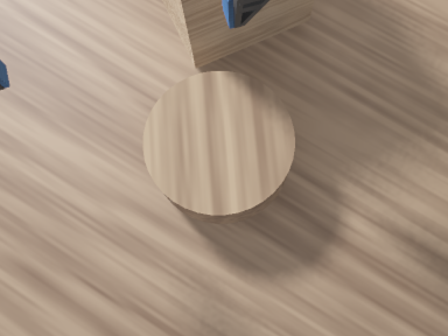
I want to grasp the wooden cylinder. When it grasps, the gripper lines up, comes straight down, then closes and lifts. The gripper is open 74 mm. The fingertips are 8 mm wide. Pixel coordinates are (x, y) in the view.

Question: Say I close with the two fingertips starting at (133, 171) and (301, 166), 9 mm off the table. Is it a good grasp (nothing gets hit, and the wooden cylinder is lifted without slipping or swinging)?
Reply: Yes.
